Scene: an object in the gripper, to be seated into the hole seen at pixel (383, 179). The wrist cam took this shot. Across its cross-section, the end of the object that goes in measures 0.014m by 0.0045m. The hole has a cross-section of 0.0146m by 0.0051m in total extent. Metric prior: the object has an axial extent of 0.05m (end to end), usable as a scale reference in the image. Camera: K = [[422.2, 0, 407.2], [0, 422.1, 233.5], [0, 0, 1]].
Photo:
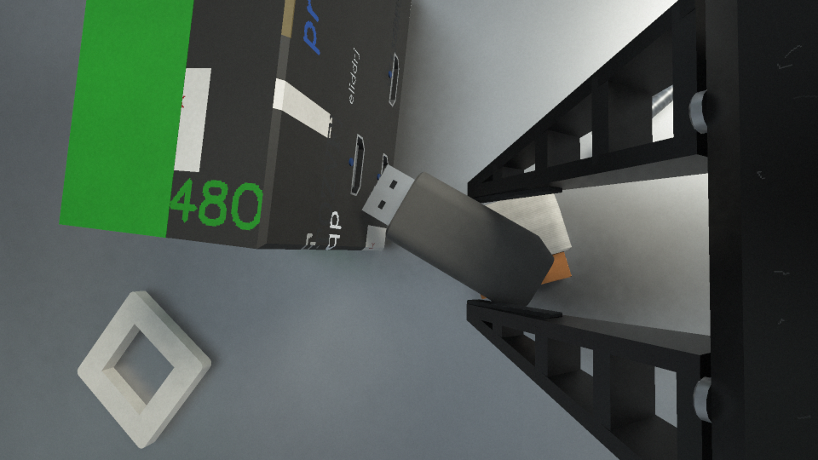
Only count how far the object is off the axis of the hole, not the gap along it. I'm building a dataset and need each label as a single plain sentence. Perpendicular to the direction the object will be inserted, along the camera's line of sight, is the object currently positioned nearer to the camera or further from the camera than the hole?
It is positioned nearer to the camera.
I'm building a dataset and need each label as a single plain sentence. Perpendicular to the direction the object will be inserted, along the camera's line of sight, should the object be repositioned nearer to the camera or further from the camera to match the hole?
It should be repositioned further from the camera.
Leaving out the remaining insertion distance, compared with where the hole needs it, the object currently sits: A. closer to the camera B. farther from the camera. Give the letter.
A
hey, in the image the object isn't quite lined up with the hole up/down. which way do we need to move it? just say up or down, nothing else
up
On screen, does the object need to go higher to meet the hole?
Yes
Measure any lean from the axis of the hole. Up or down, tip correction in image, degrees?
Down 25°
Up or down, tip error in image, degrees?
Up 25°
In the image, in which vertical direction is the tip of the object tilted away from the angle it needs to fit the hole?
Up
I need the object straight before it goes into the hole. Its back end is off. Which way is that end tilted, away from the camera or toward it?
Away from the camera.
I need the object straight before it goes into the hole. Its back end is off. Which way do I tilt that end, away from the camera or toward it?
Toward the camera.
